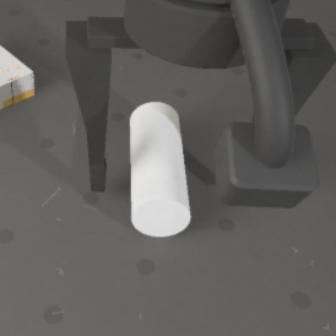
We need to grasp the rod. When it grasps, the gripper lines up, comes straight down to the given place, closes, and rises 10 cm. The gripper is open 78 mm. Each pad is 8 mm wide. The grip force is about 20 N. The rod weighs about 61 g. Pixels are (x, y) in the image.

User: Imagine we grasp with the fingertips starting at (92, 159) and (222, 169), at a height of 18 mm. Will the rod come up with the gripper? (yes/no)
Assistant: yes
